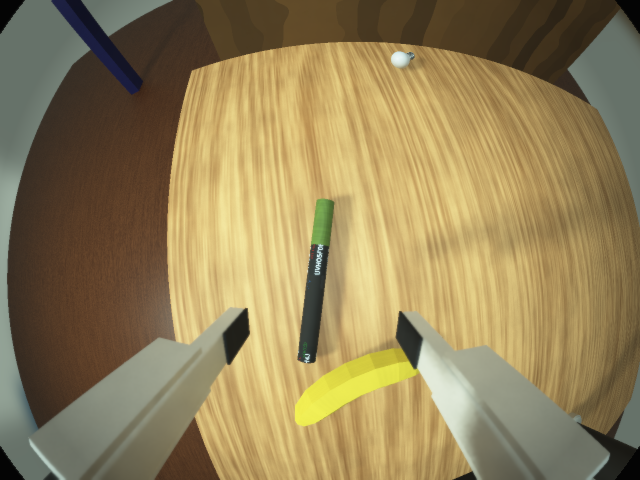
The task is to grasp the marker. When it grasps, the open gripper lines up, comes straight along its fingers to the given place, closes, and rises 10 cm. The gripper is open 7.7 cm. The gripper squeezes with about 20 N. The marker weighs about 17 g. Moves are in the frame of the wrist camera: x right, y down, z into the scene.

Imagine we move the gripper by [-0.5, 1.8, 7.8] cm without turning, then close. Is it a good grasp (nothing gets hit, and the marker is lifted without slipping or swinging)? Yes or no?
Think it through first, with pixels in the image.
Open fingertips: [270, 311] and [361, 314]
Their height above the table: 0.9 cm
Way in: clear.
The fingers overlap it by 1.0 cm from their tips.
Width at the pads: 1.5 cm
Once gripped, the pads press on it head-on.
Weight: about 17 g
Center of mass: [316, 280]
The pads can hold that.
Answer: Yes
